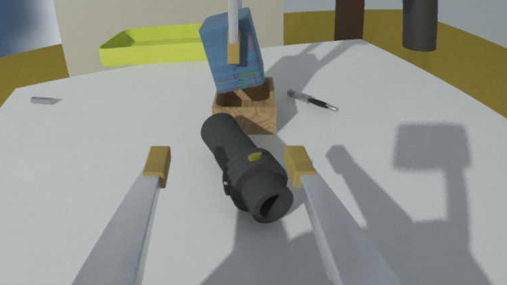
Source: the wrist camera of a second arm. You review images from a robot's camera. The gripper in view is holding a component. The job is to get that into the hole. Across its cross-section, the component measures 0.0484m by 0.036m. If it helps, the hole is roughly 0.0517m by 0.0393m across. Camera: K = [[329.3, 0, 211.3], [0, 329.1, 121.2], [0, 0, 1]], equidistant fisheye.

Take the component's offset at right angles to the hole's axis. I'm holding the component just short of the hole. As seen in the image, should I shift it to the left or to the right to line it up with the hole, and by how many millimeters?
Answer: To the right, 2.2 mm
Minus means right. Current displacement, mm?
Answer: 2.2 mm
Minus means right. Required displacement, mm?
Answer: -2.2 mm
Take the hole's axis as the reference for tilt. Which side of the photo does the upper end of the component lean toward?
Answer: The left.
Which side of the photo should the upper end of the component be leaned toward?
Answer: The right.
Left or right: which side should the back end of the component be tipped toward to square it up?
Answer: Right
